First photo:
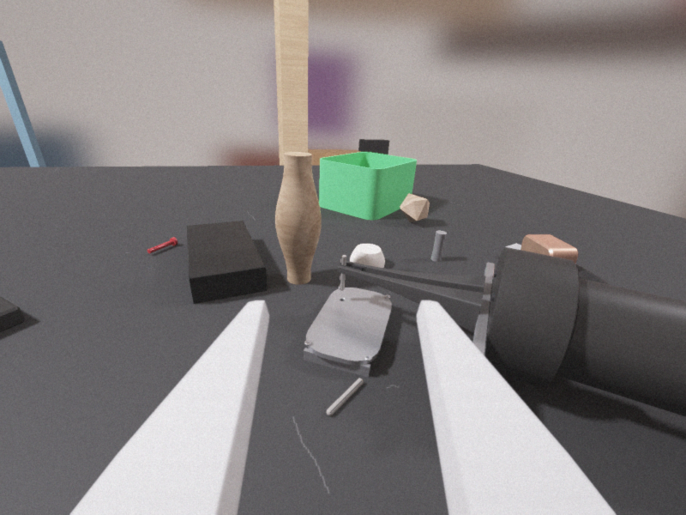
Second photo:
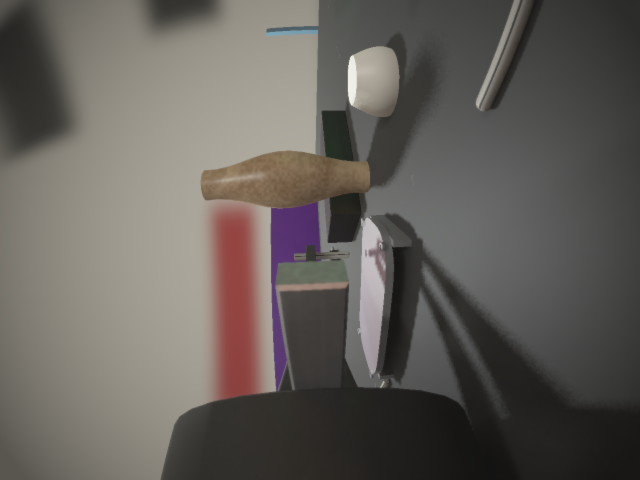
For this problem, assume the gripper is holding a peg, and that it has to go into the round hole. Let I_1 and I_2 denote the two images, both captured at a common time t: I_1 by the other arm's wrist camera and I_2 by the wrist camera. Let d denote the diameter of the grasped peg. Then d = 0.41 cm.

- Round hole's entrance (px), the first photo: (342, 299)
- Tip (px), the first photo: (341, 290)
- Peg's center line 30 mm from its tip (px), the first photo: (343, 258)
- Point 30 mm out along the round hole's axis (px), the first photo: (344, 268)
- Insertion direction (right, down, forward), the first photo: [-0.05, 0.90, 0.44]
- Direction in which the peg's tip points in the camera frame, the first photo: [-0.05, 0.90, 0.44]
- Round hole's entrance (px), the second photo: (365, 253)
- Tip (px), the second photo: (350, 254)
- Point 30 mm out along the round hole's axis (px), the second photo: (314, 256)
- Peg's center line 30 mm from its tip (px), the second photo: (298, 256)
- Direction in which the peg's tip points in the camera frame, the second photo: [1.00, -0.04, 0.04]
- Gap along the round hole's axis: 9.1 mm
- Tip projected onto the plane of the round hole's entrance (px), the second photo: (365, 253)
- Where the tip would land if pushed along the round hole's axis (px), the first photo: (341, 299)
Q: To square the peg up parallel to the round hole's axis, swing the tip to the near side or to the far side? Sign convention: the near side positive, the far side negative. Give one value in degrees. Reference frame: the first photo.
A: 0
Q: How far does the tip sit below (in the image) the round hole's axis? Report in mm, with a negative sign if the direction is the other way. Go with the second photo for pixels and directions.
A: +0.2
